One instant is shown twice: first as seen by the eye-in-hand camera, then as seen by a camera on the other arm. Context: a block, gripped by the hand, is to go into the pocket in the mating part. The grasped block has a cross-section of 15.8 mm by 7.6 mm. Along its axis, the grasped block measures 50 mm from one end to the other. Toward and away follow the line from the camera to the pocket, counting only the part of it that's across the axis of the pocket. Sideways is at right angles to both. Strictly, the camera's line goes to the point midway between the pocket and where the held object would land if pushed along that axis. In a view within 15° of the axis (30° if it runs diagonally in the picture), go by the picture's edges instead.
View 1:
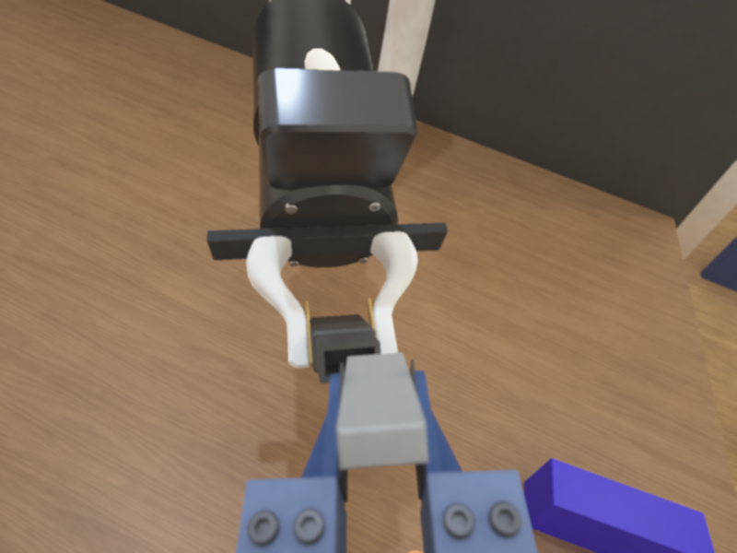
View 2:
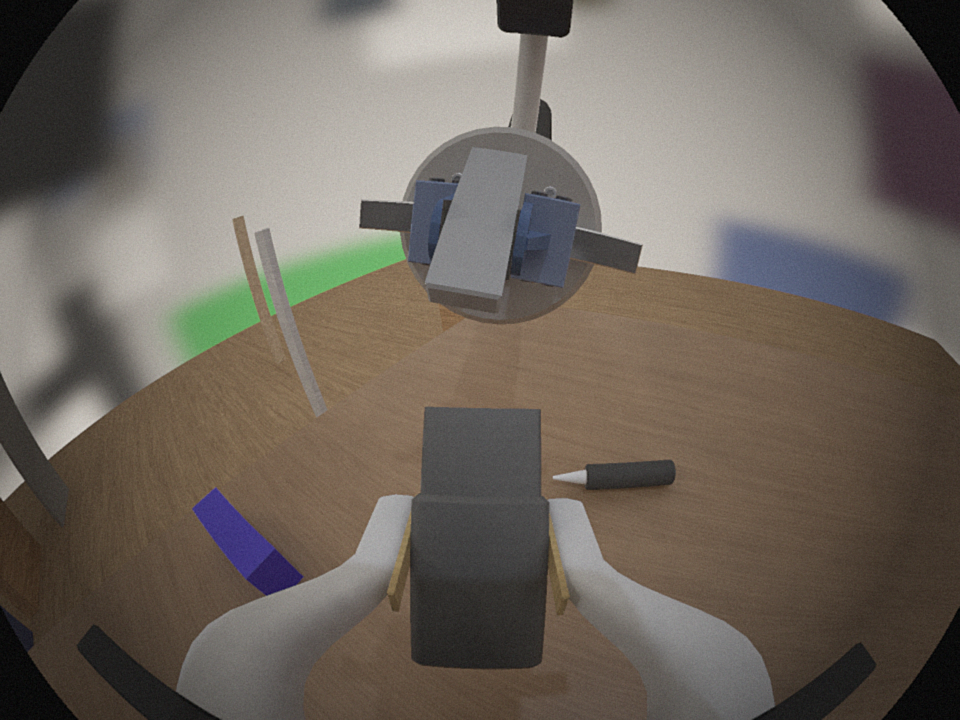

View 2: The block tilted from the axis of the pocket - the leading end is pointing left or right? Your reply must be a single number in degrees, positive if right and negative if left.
-9.5

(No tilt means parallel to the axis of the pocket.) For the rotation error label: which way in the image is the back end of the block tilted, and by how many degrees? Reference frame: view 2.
Right, 9.5°

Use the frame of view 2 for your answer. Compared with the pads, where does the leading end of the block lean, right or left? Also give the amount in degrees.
right, 0.8°

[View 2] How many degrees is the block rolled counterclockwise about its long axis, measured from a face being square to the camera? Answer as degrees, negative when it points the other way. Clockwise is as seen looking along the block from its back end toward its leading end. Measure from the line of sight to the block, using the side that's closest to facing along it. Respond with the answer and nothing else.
-7.4

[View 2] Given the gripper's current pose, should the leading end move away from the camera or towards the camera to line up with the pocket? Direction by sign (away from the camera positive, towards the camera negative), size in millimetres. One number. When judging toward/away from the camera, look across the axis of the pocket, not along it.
4.0

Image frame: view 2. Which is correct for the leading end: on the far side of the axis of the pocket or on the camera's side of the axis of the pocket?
camera's side
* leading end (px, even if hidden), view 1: (376,366)
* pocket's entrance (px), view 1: (350,361)
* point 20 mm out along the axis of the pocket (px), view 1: (359,379)
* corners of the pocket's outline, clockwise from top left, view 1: (324,350), (374,346), (375,372), (325,377)
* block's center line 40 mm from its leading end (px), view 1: (380,424)
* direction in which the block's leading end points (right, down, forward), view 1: [-0.01, -0.08, 1.00]
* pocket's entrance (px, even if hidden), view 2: (482,414)
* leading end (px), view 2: (462,300)
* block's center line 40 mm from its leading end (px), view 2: (493,179)
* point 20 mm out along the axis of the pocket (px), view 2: (484,322)
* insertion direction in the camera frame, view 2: [-0.02, 0.94, -0.33]
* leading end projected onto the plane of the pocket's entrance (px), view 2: (457,409)
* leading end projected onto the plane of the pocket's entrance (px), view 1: (363,348)

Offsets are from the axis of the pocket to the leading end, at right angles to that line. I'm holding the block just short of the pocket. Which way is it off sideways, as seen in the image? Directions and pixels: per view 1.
Right.
